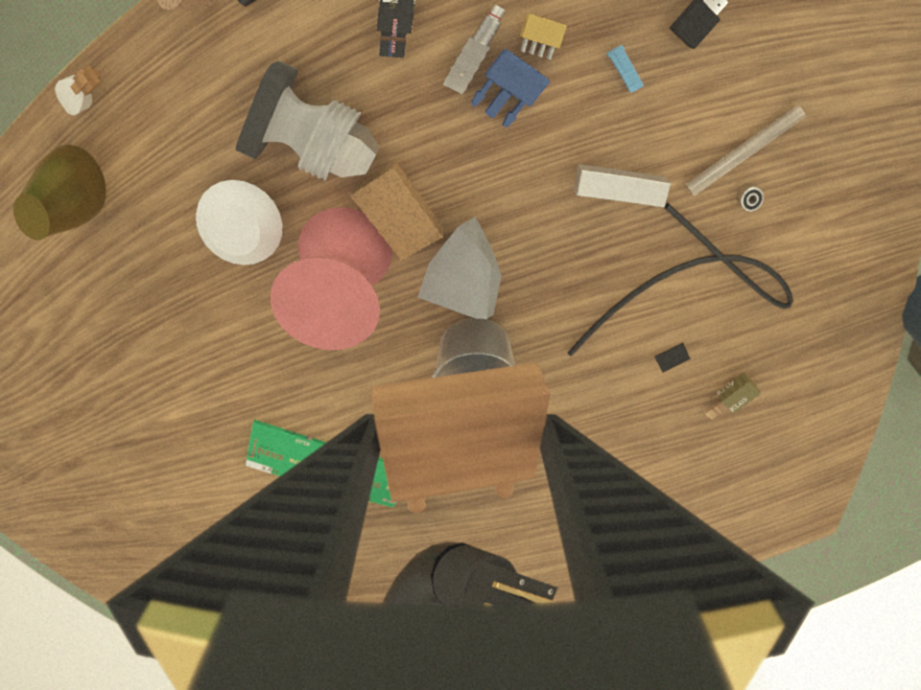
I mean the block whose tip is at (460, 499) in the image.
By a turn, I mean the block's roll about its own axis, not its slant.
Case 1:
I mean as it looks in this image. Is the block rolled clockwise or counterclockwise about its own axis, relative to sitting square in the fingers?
counterclockwise

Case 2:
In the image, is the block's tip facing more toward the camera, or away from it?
away

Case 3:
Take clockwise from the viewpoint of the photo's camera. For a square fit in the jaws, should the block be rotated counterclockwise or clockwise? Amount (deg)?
clockwise, 11°

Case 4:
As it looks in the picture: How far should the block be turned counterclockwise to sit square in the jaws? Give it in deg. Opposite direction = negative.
-11
